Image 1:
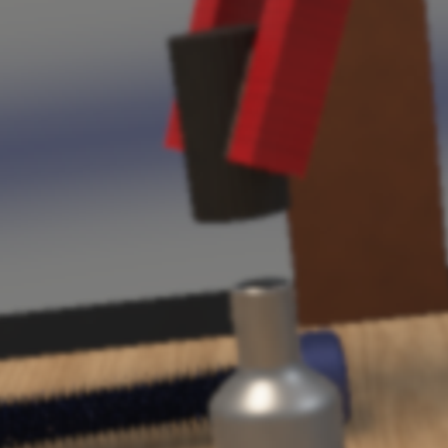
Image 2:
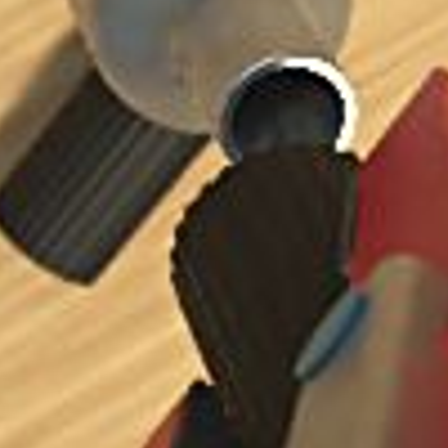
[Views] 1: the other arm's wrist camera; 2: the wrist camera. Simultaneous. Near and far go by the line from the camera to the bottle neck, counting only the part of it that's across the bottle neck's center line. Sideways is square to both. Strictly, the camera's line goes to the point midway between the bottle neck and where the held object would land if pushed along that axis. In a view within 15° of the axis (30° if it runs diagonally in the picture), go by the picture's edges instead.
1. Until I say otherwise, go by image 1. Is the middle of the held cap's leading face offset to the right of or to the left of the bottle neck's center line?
left
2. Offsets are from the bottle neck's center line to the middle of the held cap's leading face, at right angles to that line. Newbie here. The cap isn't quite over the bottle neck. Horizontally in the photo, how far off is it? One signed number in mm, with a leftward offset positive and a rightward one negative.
+1.8 mm
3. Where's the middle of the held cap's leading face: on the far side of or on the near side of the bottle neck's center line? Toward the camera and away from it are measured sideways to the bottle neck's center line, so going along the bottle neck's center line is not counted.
far side
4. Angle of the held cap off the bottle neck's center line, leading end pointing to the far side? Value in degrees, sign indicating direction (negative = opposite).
-1
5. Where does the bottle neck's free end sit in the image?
(261, 284)
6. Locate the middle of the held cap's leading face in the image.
(242, 212)
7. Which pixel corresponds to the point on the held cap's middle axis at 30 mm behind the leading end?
(217, 33)
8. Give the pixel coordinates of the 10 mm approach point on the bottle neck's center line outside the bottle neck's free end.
(254, 225)
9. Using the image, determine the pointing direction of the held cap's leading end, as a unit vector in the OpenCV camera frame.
[0.13, 0.95, 0.27]
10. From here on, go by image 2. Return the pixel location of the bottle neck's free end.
(288, 121)
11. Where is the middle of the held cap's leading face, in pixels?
(288, 249)
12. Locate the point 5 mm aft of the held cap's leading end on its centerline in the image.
(308, 287)
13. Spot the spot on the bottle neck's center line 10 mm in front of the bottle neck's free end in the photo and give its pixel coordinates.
(326, 184)
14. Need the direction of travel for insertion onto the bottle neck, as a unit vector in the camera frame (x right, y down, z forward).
[-0.32, -0.52, 0.79]
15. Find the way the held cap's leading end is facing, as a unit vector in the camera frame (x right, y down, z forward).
[-0.32, -0.54, 0.78]
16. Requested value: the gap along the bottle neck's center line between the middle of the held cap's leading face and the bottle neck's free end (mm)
11.5 mm
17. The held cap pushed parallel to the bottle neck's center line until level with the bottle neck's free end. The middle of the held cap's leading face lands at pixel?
(247, 172)
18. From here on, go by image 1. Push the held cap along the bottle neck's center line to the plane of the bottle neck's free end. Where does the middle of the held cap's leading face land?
(250, 279)
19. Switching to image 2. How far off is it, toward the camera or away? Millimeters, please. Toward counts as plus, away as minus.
-2.1 mm
